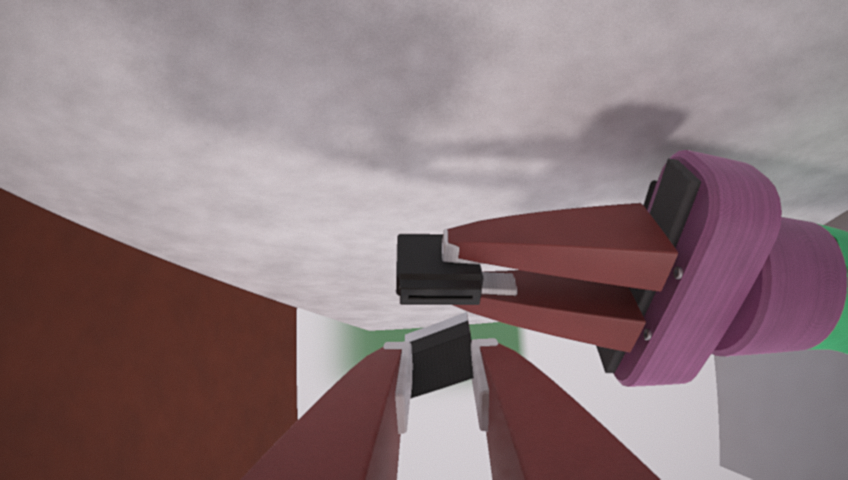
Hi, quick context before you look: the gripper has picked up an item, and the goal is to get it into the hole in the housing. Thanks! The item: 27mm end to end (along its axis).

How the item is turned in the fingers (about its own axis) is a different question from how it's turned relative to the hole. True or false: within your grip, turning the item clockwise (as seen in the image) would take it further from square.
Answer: False
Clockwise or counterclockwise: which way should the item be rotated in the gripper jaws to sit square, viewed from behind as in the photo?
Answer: Clockwise
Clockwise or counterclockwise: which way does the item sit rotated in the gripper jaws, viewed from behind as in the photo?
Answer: Counterclockwise
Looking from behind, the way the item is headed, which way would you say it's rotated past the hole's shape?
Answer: Counterclockwise.
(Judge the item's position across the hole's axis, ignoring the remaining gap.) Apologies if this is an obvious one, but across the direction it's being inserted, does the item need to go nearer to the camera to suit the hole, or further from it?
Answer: further
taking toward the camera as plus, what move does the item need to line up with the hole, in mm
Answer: -3.0 mm
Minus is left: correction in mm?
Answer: 2.6 mm
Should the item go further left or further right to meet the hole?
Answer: right
